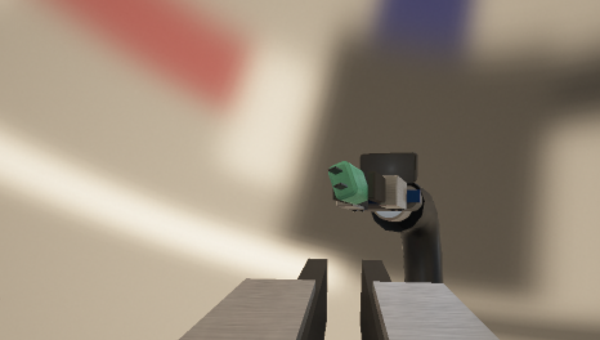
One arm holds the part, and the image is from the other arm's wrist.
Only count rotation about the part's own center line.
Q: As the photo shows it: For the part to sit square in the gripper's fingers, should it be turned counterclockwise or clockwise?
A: clockwise
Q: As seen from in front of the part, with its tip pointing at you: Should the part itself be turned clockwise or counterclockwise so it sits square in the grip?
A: clockwise
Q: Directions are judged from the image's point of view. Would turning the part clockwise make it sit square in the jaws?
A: yes
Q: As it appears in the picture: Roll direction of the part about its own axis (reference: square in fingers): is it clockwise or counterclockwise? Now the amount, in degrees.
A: counterclockwise, 20 degrees
